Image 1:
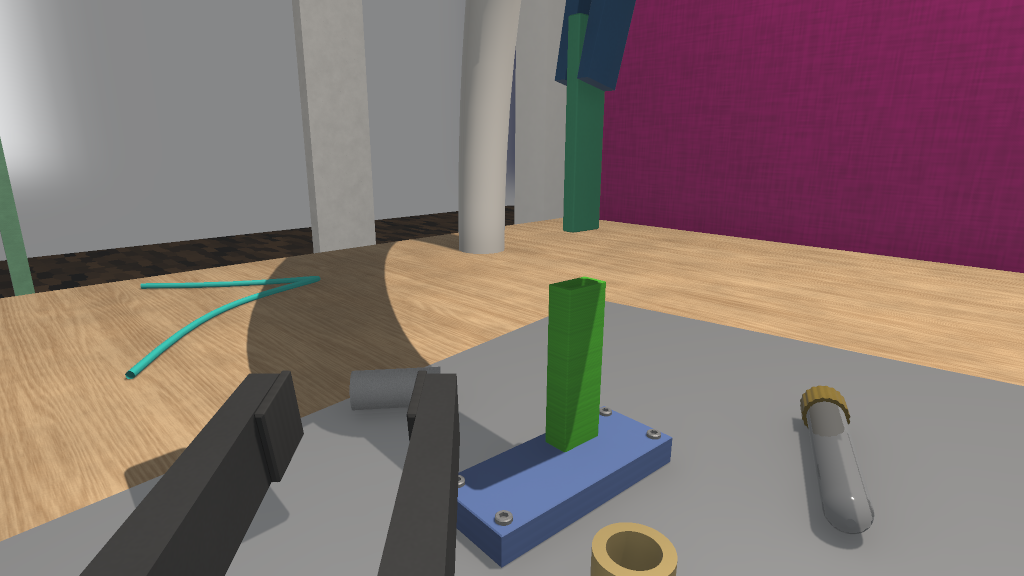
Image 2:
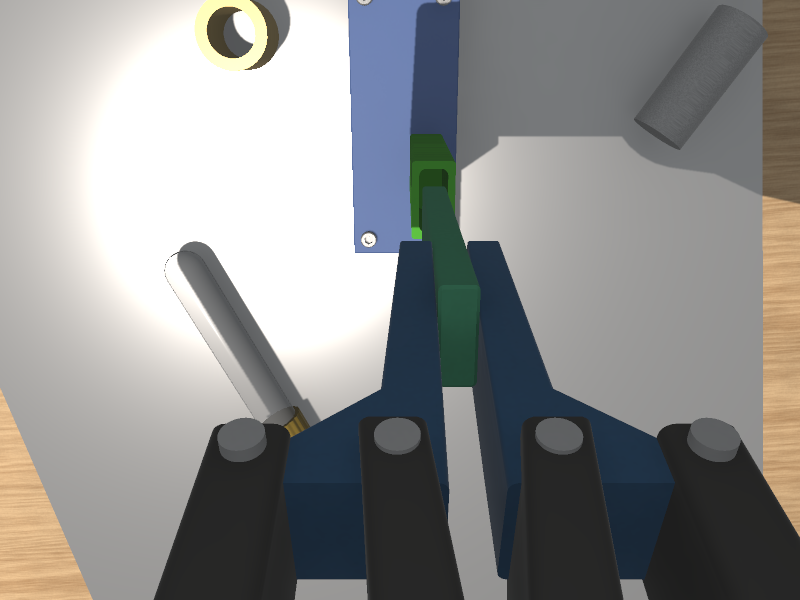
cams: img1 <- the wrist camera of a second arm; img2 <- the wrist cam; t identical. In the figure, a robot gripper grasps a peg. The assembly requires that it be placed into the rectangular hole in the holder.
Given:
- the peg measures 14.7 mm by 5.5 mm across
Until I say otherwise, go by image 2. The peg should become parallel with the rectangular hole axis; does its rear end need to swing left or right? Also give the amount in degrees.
0°
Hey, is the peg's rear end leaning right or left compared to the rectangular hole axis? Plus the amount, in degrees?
0°
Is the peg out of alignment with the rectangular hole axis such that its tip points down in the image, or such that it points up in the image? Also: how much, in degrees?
0°
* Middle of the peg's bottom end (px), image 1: [581, 230]
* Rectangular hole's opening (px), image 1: [577, 283]
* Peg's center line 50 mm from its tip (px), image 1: [586, 88]
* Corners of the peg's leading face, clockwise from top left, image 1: [563, 231], [588, 227], [597, 229], [572, 232]
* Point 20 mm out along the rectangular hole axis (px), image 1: [579, 231]
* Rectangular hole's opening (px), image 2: [433, 200]
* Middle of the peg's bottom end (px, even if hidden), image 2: [433, 217]
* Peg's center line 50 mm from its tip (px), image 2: [447, 284]
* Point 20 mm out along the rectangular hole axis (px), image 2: [436, 217]
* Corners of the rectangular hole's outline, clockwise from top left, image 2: [419, 168], [448, 168], [447, 232], [418, 232]
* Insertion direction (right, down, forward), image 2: [0.00, -0.34, 0.94]
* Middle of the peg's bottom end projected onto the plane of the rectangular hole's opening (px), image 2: [430, 200]
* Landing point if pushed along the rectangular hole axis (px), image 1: [578, 283]
